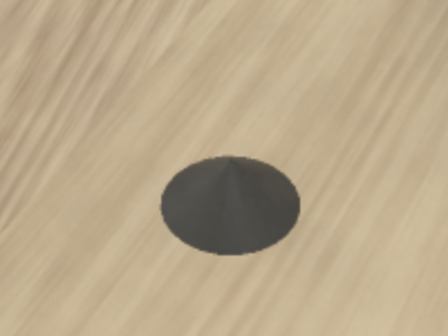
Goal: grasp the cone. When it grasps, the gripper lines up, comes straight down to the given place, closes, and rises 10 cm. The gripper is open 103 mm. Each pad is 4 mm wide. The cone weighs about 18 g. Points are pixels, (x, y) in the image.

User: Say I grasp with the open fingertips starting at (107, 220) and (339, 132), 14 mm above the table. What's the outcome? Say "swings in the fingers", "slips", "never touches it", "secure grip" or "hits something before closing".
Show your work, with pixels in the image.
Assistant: Way in: clear.
The fingers overlap it by 9 mm from their tips.
They meet a corner or a slope.
That's too steep for friction to hold.
Answer: slips
